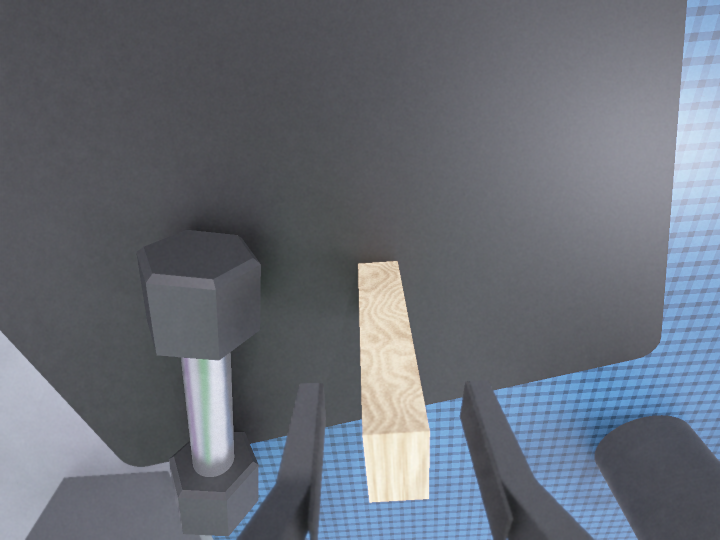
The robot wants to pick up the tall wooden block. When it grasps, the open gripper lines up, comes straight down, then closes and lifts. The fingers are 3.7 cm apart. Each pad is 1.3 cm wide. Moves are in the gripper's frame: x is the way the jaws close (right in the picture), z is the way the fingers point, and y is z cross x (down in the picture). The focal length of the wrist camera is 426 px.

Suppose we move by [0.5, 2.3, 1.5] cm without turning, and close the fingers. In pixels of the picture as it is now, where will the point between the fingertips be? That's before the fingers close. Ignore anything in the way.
[401, 414]

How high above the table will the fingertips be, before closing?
9.5 cm

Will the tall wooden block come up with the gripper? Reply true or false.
true
